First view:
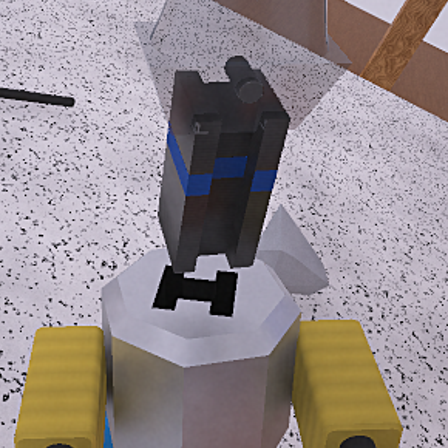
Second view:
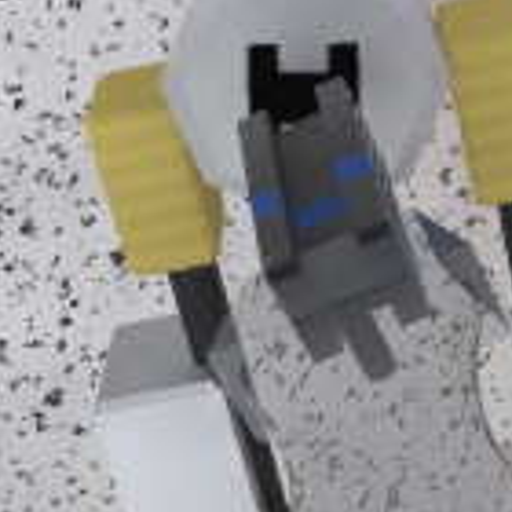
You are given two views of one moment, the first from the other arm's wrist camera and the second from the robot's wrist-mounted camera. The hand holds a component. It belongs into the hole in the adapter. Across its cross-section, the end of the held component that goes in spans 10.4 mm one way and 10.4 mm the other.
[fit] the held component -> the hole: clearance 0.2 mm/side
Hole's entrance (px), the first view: [196, 289]
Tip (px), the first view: [203, 242]
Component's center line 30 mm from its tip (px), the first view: [240, 38]
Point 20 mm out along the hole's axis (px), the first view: [201, 157]
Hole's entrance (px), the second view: [303, 98]
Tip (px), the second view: [311, 140]
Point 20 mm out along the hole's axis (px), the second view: [300, 165]
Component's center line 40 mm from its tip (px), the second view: [384, 440]
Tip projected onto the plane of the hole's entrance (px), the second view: [312, 113]
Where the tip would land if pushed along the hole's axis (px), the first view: [201, 296]

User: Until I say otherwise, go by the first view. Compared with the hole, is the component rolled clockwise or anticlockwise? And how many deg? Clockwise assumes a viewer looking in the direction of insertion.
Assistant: Anticlockwise, 23 deg

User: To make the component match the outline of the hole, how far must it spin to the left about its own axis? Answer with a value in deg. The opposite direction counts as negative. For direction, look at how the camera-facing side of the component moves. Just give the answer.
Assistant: 23

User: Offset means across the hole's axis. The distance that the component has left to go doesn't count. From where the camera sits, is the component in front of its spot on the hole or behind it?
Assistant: in front

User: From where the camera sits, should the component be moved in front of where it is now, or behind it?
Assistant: behind

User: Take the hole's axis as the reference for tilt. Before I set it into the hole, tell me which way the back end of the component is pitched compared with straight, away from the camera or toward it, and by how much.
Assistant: Toward the camera by 14°

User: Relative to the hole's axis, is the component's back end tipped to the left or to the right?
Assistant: Right

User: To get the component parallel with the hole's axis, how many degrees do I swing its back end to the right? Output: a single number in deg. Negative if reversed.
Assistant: -6

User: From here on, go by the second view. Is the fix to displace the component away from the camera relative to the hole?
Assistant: No

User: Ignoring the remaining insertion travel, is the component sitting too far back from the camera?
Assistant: Yes.

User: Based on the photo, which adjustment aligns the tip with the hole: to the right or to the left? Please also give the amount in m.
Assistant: Left, 0.0009 m

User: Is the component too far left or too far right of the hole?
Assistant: right
